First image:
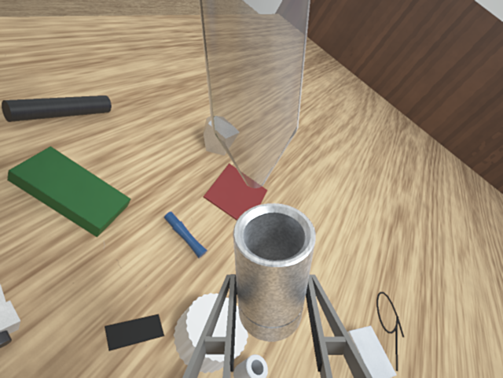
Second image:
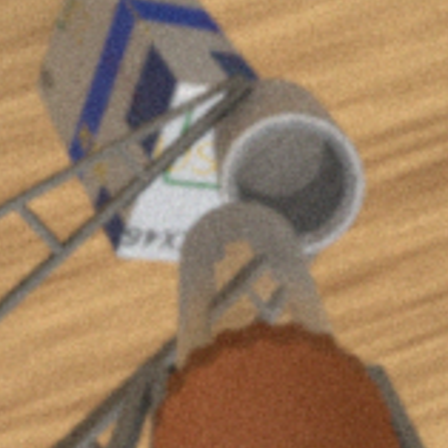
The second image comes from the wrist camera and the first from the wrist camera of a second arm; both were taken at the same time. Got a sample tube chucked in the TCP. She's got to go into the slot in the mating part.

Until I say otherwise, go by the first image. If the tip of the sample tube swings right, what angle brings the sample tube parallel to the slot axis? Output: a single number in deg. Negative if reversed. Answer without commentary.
0

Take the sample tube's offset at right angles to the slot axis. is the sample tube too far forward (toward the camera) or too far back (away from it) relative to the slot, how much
too far forward, 9.5 mm

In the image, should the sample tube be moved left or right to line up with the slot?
Right

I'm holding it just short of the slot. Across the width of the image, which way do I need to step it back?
To the right.
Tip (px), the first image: [255, 181]
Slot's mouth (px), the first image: [274, 231]
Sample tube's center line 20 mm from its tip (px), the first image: [254, 101]
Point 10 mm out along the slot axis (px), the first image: [275, 208]
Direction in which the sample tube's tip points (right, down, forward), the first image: [0.01, 0.74, 0.67]
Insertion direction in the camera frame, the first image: [0.01, 0.74, 0.67]
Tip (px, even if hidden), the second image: [236, 235]
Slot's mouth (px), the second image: [291, 184]
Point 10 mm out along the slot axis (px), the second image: [297, 197]
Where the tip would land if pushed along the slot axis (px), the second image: [229, 195]
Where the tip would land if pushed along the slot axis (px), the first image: [255, 256]

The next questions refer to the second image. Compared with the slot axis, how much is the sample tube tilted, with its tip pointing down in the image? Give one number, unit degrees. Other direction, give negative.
0
